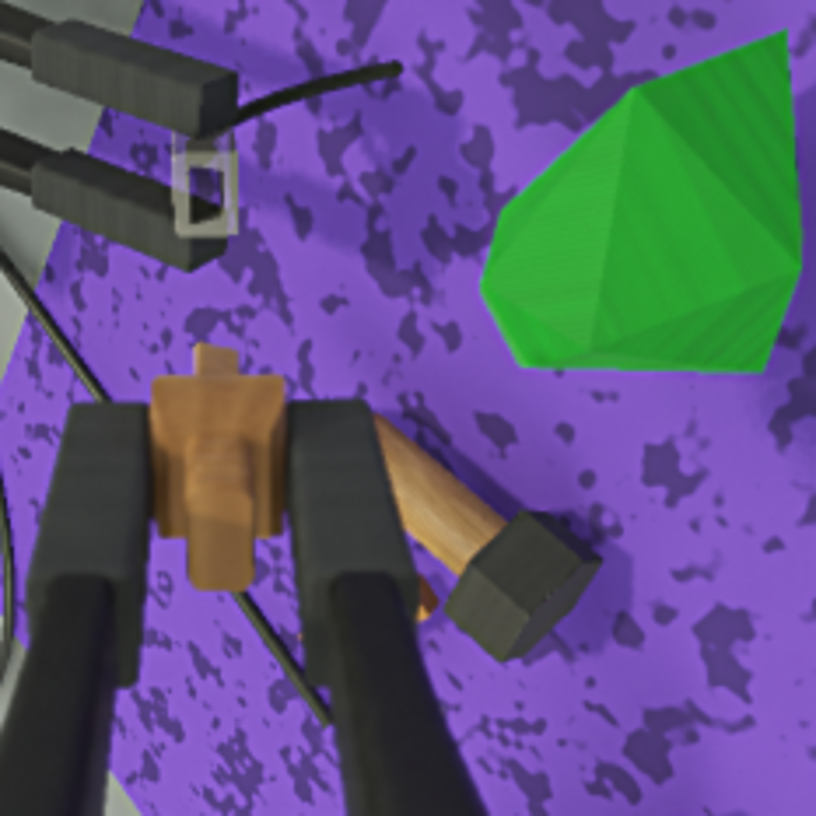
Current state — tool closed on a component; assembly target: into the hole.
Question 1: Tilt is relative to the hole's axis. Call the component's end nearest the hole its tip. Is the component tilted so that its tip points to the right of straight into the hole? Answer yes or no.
yes

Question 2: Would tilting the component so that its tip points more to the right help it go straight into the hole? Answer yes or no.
no

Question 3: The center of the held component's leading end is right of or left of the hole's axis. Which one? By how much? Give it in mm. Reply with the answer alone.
Left, 1.6 mm

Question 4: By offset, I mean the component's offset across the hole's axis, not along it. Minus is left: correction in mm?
1.6 mm

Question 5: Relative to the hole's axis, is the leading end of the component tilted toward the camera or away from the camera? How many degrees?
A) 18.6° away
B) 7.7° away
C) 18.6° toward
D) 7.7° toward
B
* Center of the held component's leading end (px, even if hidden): (217, 377)
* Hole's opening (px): (206, 194)
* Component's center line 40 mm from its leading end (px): (219, 514)
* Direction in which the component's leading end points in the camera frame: [0.03, -0.34, 0.94]
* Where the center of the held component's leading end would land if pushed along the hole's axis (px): (197, 195)
